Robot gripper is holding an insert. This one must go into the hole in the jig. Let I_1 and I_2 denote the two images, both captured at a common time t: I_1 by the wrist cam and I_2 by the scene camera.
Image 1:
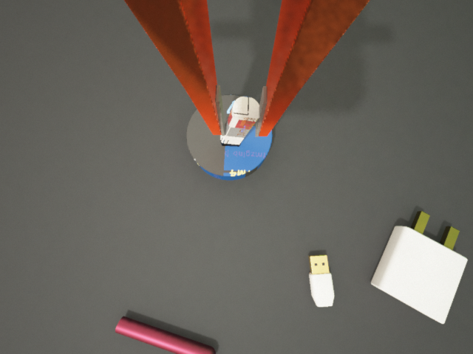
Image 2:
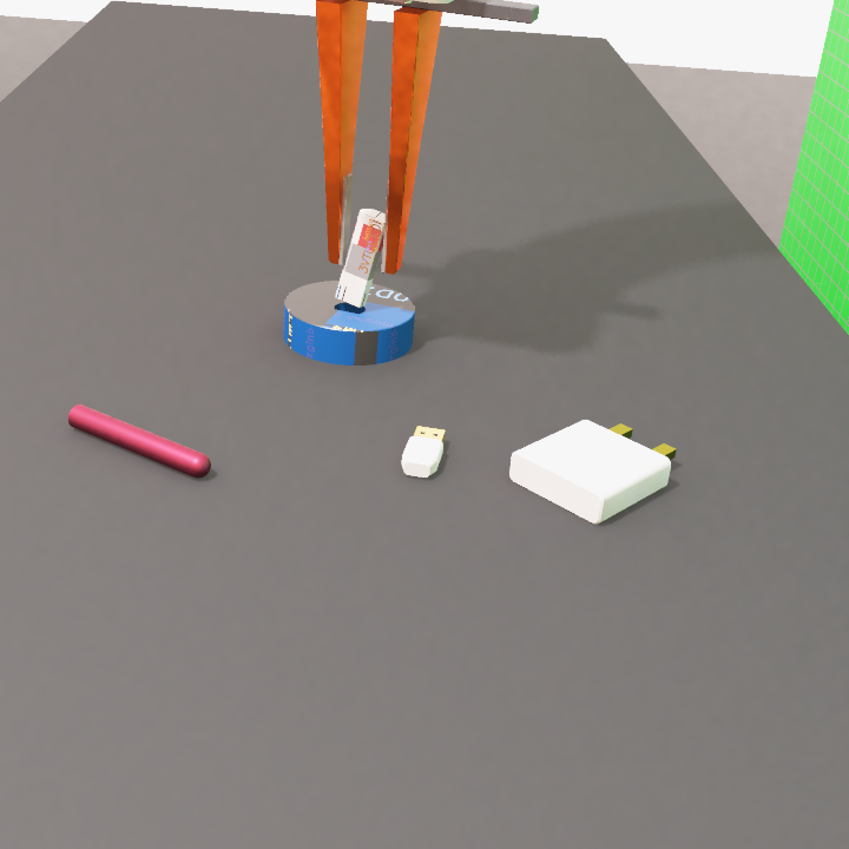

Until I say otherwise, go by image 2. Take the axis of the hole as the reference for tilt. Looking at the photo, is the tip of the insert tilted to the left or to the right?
To the left.
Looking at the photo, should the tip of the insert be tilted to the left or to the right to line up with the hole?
To the right.
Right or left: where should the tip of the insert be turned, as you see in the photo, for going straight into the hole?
right
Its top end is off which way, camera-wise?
Toward the camera.
